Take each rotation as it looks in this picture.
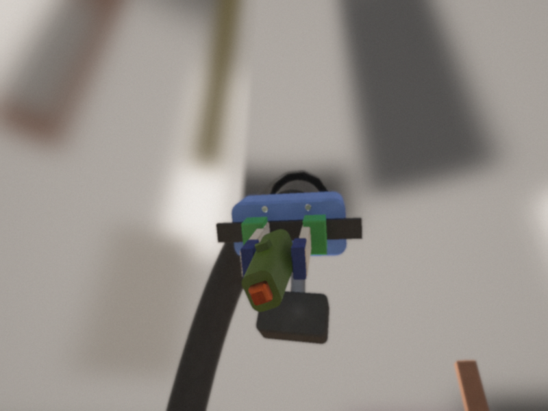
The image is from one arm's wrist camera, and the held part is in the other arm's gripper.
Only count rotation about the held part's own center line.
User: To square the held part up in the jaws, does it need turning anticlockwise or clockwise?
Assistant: clockwise

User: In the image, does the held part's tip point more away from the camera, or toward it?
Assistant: toward
